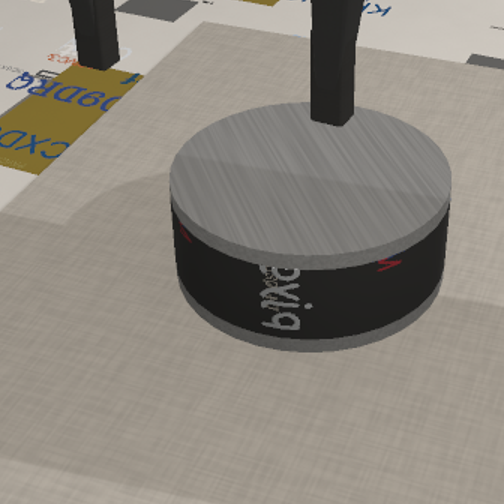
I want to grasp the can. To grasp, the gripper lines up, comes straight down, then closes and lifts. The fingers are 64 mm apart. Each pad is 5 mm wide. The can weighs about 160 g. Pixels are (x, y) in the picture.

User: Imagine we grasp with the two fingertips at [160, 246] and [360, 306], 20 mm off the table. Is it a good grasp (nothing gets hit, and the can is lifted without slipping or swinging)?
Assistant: No
